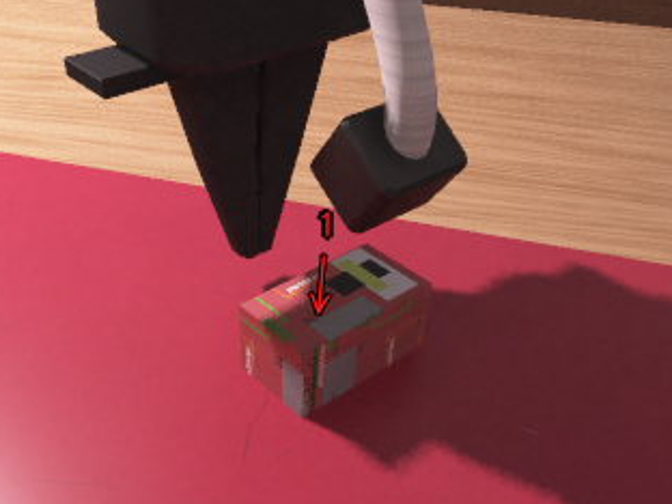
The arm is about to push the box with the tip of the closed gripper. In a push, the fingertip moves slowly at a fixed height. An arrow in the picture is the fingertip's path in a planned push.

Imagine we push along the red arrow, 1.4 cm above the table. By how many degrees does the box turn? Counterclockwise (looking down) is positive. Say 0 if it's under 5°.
0
